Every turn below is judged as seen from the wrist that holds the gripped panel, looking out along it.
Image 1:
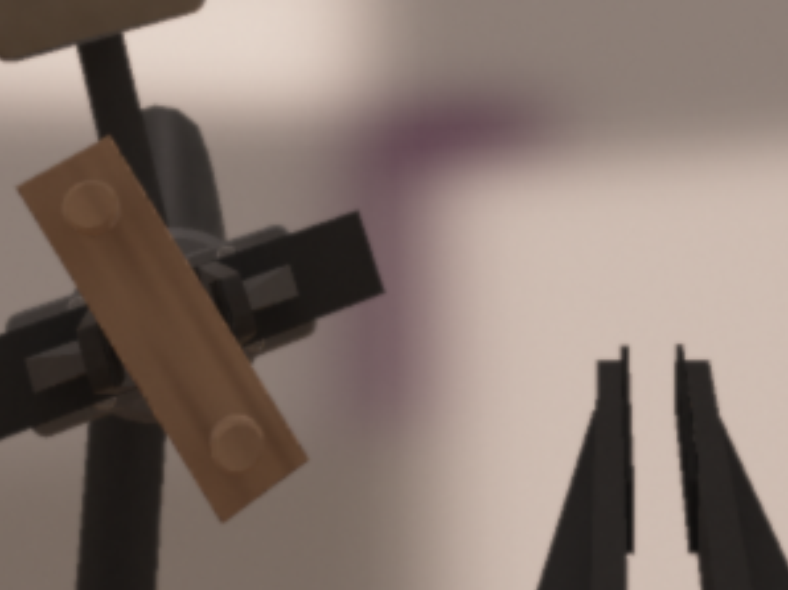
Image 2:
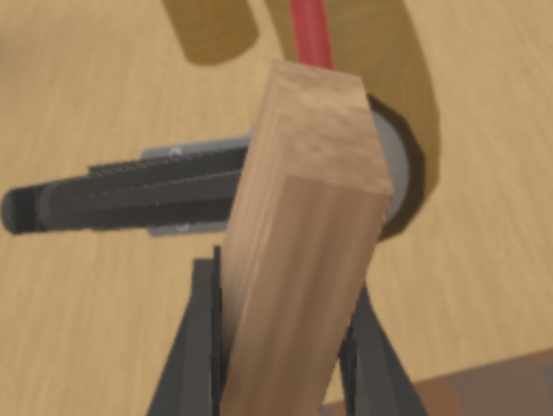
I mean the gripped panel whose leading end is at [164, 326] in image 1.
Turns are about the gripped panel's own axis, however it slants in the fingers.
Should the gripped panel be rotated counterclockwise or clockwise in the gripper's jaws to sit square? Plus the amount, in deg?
counterclockwise, 14 deg
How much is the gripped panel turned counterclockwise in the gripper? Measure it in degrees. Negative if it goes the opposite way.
-14
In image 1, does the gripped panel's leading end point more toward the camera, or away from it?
toward
